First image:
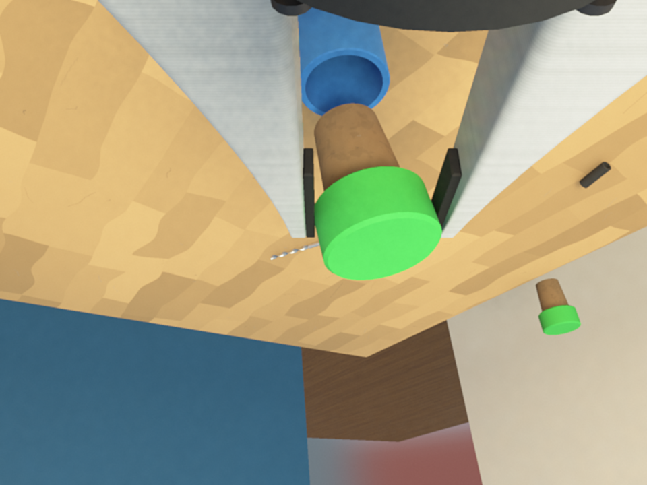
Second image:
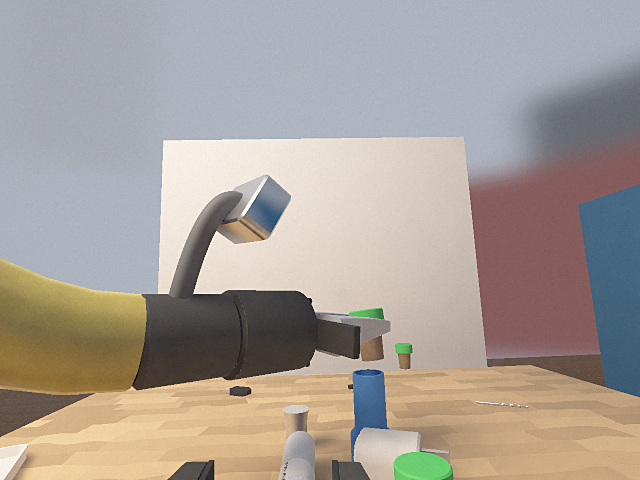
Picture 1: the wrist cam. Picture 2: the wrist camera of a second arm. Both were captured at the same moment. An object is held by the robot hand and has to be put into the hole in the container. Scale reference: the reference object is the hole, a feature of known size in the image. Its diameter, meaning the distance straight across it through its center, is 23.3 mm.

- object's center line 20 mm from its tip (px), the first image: (361, 179)
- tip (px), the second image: (373, 359)
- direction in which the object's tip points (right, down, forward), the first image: [-0.20, -0.83, 0.52]
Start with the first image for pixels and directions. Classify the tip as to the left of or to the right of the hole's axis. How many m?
0.0012 m left
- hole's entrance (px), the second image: (368, 372)
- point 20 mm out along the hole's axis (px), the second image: (366, 348)
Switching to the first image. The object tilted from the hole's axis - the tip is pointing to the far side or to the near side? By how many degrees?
1° to the far side
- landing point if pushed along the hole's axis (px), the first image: (342, 104)
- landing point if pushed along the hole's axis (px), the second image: (373, 371)
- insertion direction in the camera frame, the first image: [-0.08, -0.86, 0.50]
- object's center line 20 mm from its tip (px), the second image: (369, 336)
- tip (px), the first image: (345, 128)
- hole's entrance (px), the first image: (344, 86)
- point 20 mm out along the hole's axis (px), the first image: (351, 137)
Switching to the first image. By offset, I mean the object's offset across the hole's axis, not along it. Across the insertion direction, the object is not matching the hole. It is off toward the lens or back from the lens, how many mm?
Back from the lens, 7.0 mm.
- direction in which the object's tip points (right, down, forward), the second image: [0.13, 0.97, -0.22]
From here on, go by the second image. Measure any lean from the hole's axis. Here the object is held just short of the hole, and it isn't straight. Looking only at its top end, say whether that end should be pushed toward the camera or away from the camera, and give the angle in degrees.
Toward the camera, 3°
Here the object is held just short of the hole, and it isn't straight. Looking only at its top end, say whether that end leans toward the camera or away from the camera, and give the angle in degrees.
Away from the camera, 3°
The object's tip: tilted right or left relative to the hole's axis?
right
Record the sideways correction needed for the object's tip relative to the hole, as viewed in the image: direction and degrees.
Left, 6°
